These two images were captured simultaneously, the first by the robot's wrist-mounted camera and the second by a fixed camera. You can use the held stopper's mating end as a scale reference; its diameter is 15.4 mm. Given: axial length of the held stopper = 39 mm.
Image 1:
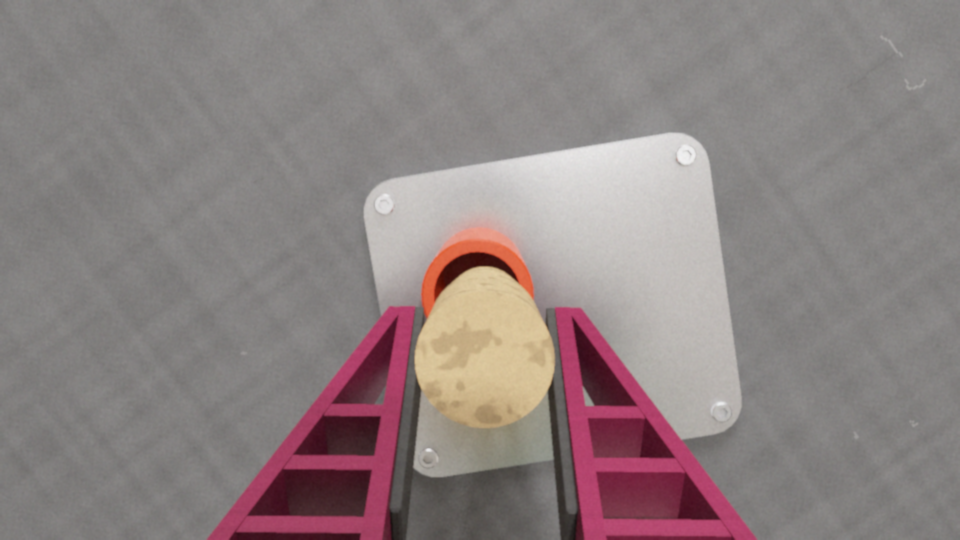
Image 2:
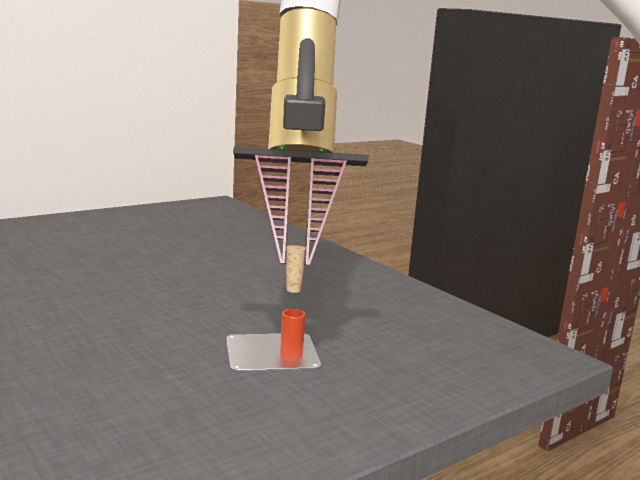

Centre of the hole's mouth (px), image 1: (477, 295)
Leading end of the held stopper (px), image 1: (484, 304)
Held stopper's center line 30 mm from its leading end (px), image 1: (484, 344)
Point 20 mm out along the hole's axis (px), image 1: (476, 310)
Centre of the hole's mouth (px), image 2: (293, 313)
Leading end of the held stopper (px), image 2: (293, 290)
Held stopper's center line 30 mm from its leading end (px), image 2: (295, 257)
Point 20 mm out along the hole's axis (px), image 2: (295, 292)
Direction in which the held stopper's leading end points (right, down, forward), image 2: [-0.06, 0.96, 0.26]
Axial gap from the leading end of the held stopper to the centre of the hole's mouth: 22 mm
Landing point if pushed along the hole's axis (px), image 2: (292, 313)
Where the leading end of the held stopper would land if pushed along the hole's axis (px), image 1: (484, 287)
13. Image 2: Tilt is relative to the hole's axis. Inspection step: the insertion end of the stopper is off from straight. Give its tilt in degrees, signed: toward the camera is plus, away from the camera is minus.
2°
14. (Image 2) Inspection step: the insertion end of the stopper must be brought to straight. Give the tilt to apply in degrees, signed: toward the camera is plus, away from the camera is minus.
-2°
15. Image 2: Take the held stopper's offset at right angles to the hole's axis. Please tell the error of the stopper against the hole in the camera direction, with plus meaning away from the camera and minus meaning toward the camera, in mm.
-1 mm
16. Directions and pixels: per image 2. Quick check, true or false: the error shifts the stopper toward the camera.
True
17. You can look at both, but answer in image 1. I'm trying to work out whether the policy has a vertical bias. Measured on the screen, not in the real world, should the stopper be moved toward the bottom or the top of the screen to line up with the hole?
Bottom
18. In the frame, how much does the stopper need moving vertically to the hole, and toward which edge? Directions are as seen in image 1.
1 mm, toward the bottom edge
